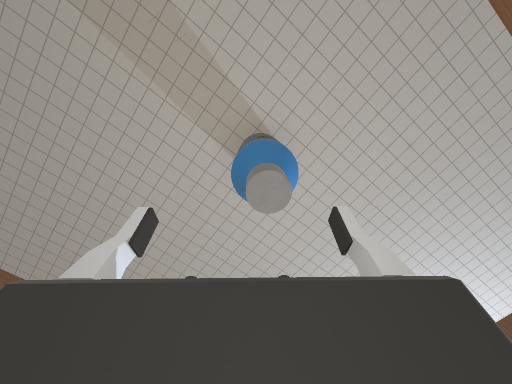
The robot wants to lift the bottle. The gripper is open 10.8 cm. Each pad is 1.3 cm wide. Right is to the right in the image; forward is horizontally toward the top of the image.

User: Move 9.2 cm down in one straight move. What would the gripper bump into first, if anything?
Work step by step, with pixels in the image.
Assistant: Path of the gripper's tip: (243, 213) to (247, 175)
Height above the table: 13.8 cm to 4.6 cm
After 5.3 cm, the body of the gripper hits the bottle at (268, 213).
Answer: The bottle

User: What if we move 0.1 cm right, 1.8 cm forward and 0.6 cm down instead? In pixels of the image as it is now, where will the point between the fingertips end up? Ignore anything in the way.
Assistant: (245, 183)

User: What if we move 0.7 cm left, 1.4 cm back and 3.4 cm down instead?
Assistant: (237, 210)

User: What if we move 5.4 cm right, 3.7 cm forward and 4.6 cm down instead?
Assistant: (314, 143)

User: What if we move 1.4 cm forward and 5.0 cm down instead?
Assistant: (246, 172)

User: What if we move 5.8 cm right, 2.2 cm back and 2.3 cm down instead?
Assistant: (319, 225)

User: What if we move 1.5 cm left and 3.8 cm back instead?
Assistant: (223, 263)

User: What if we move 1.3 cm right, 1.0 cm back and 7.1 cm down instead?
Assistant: (260, 191)

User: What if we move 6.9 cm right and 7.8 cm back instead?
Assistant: (336, 305)
